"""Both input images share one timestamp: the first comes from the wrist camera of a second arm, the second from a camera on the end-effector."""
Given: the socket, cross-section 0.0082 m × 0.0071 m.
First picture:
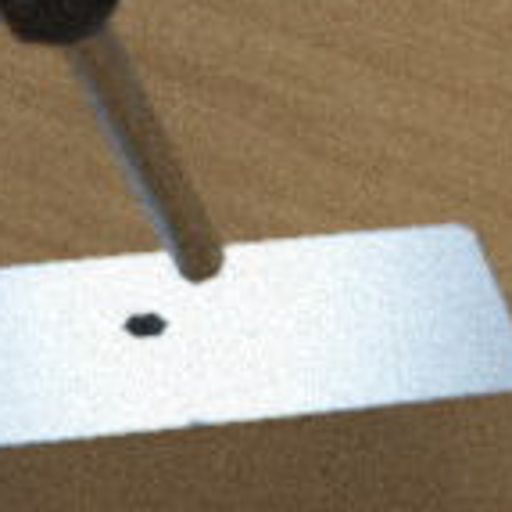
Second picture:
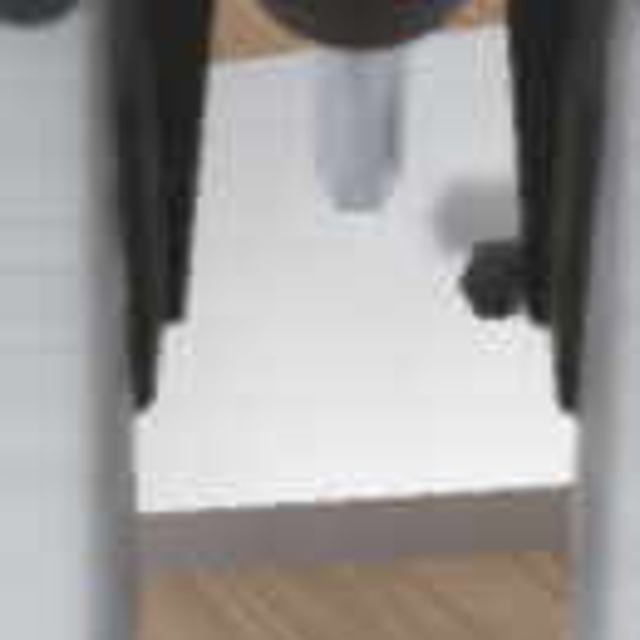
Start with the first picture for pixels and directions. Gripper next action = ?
Tilt the held screwdriver's tail end 21 degrees right and 4 degrees to the far side, pivoting on its tip. Move the held screwdriver 9.0 mm left and 5.3 mm to the far side. Then push it straight in.
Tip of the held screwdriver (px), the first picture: (205, 270)
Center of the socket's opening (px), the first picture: (145, 325)
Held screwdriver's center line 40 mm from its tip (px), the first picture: (93, 50)
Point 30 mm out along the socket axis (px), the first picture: (140, 151)
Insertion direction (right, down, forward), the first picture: [0.02, 0.75, 0.66]
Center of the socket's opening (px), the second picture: (499, 279)
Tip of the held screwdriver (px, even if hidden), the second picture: (358, 174)
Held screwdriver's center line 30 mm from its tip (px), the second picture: (359, 39)
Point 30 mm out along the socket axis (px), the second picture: (377, 180)
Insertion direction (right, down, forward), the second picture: [0.35, 0.43, 0.83]
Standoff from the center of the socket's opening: 13.4 mm
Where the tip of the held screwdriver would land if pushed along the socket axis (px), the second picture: (412, 217)
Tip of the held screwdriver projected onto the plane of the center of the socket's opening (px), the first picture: (205, 345)
